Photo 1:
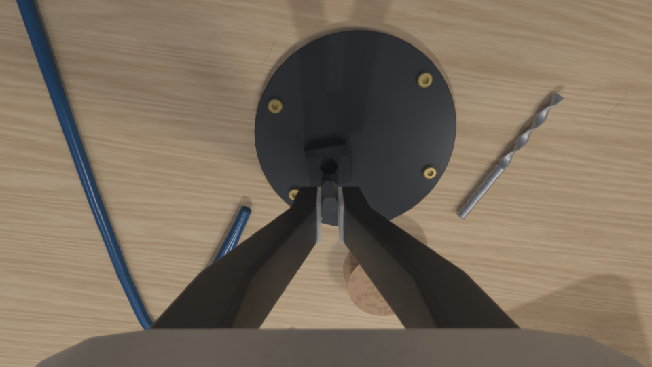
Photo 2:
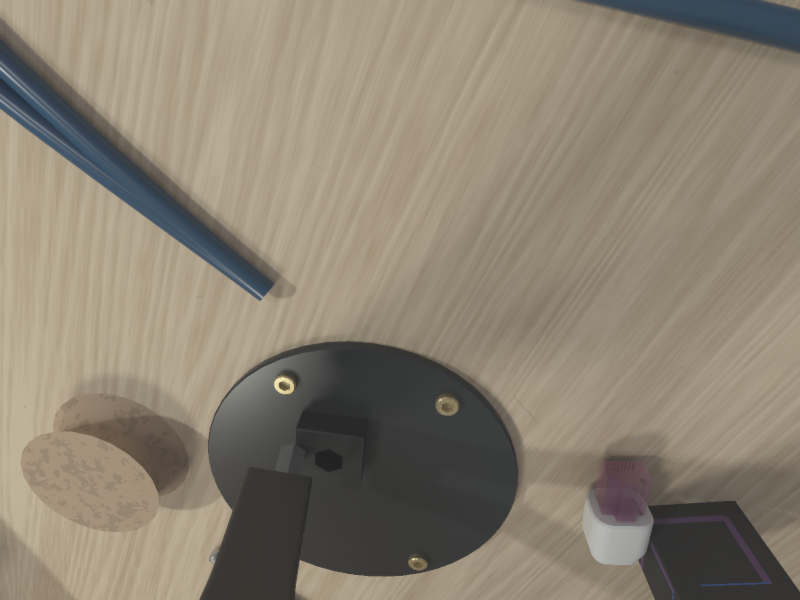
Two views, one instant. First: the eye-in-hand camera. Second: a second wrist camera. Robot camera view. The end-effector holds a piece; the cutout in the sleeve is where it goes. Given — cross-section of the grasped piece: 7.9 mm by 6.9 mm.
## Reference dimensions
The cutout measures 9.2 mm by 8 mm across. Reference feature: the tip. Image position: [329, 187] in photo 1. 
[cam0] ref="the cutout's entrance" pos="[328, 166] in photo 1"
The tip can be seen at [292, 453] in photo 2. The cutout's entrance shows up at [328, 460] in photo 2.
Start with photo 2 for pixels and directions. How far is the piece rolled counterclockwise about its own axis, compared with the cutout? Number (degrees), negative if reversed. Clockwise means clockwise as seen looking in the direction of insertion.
-10
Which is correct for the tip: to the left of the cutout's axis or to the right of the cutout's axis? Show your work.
Tip at [292, 453], cutout at [328, 460]
Gap along the axis ≈ 0.6 mm
Pushed straight in, it lands at [292, 452]
Its miss has a component of 36.8 px left
Scale that way ≈ 3.48 px/mm
Offset = 36.8 / 3.48 = 10.6 mm
Answer: Left
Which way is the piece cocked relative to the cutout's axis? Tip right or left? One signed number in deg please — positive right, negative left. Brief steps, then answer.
Tip at [292, 453]
10 mm back along its center line: [285, 481]
If it were straight, that would be at [281, 481]
The difference has a component of 4.2 px right
At about 3.76 px/mm, that's 4.2 / 3.76 = 1.1 mm
Its tail end leans asin(1.1 / 10) = 6° that way, so its tip points left
Answer: -6
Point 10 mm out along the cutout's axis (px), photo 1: [329, 174]
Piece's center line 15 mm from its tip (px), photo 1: [329, 197]
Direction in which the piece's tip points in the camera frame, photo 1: [0.00, -0.28, 0.96]
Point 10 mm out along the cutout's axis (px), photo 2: [320, 489]
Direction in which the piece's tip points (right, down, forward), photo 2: [-0.02, -0.45, 0.89]
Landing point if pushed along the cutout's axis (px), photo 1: [329, 187]
